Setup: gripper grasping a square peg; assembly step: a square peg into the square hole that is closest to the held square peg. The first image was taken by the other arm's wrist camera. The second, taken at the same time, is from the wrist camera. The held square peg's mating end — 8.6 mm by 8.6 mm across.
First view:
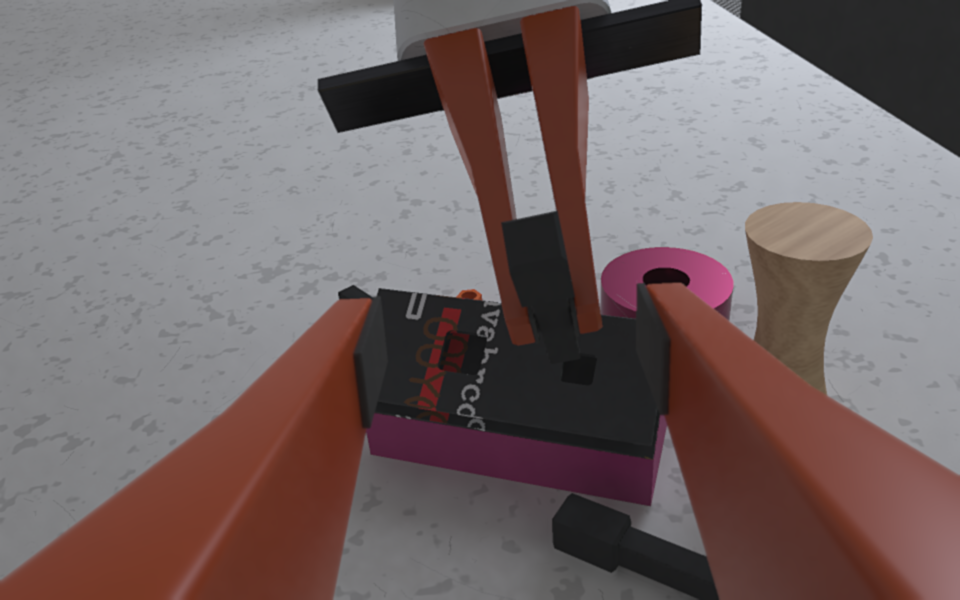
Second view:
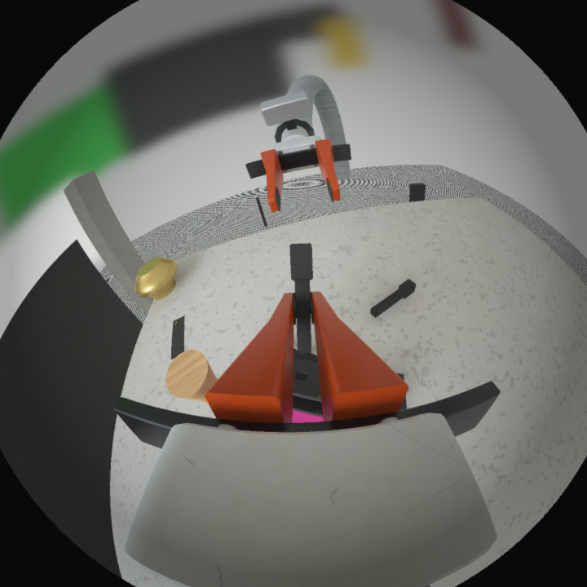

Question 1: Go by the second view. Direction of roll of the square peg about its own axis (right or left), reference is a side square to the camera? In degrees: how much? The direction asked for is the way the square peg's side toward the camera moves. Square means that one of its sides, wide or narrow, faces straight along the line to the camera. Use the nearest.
Hard to tell from this view: somewhere between 4.0° left and 26.0° right. I'd look again from closer, or from another side.
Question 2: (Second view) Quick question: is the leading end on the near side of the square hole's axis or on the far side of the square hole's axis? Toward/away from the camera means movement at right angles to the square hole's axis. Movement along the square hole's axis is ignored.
far side
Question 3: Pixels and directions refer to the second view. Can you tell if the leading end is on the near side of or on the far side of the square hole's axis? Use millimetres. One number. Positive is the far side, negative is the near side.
+1.1
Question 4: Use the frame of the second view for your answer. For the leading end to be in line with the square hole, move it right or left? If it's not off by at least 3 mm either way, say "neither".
neither
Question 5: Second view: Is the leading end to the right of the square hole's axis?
yes
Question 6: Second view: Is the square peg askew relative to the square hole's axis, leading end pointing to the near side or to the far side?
near side
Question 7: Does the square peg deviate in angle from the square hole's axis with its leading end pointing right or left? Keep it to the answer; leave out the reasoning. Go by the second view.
right
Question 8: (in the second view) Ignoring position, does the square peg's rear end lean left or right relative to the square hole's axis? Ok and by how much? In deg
left, 1.6°
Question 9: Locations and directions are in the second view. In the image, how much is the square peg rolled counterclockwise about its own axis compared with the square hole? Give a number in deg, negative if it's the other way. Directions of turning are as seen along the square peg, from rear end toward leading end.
+20.6
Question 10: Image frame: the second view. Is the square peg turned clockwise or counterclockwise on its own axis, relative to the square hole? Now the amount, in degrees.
counterclockwise, 20.6°
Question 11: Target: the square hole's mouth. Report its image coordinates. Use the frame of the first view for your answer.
[578, 368]
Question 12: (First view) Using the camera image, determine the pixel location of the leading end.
[562, 347]
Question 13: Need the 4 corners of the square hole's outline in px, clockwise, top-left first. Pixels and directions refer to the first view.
[565, 351], [597, 355], [591, 386], [559, 381]
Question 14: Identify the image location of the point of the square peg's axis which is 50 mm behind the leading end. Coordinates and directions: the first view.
[542, 271]
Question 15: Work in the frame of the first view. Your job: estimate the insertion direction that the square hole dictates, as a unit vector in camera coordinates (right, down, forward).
[0.22, 0.44, 0.87]
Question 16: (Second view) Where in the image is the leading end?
[304, 349]
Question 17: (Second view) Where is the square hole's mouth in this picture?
[301, 375]
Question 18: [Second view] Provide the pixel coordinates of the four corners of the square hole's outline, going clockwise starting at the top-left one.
[296, 370], [310, 372], [305, 381], [291, 378]
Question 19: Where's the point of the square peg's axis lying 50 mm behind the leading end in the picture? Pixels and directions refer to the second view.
[301, 271]
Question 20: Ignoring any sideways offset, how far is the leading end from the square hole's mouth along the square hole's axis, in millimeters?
20.0 mm
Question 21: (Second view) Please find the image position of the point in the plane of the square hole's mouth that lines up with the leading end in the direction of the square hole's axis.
[304, 374]
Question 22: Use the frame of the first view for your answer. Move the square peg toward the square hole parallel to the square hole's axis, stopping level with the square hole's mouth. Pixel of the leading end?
[571, 373]
